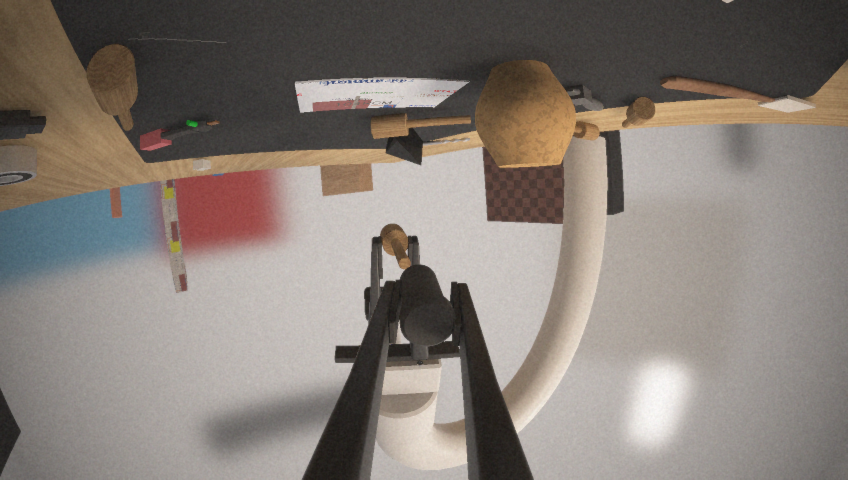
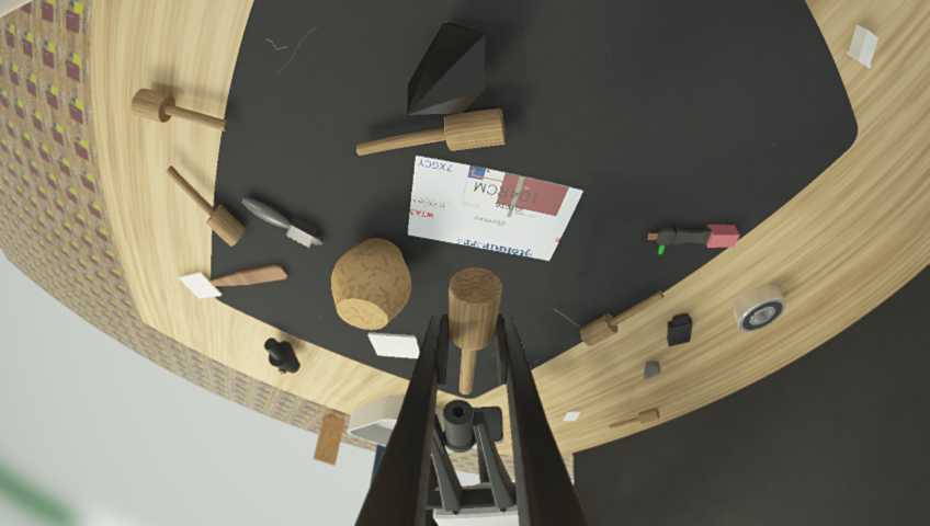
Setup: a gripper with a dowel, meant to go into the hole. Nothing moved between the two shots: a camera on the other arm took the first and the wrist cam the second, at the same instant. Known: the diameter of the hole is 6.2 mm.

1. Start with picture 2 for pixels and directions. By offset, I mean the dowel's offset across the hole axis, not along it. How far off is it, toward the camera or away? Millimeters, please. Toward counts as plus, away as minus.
+1.2 mm
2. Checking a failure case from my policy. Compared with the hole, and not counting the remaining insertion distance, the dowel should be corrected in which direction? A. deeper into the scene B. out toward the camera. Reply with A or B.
A
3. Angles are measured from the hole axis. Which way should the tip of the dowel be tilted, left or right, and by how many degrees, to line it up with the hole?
Right, 3 degrees
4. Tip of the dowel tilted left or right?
Left
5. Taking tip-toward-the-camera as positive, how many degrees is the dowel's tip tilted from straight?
-6 degrees
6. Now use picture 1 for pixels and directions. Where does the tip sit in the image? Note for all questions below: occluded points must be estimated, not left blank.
[404, 263]
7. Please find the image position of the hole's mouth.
[418, 281]
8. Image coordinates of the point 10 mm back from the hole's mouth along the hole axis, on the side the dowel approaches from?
[415, 271]
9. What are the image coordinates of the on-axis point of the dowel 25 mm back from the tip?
[399, 250]
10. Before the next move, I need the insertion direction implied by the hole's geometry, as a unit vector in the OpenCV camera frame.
[0.12, 0.30, -0.95]
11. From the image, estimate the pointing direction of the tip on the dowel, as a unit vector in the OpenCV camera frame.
[0.18, 0.21, -0.96]
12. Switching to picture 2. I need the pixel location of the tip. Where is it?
[465, 389]
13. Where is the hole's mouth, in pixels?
[458, 411]
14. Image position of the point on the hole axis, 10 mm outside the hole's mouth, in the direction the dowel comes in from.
[457, 401]
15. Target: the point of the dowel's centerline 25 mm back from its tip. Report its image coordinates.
[468, 360]
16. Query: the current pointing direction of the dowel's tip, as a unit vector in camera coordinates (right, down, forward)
[-0.05, 0.73, 0.68]
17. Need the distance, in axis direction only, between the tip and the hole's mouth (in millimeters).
22.7 mm
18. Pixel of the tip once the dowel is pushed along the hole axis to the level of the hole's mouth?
[466, 413]
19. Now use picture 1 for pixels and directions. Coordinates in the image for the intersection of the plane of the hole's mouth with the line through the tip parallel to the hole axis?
[408, 284]
